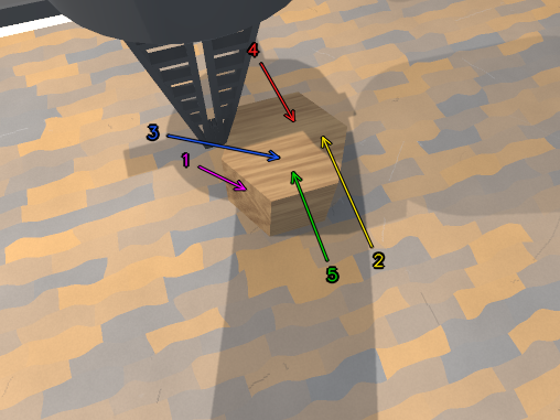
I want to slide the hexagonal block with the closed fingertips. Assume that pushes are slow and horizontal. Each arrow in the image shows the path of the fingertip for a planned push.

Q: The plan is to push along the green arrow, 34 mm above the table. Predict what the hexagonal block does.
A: It slides along with almost no turn.

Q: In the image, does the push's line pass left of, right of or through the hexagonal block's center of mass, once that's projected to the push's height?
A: Through it

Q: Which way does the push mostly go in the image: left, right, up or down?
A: up
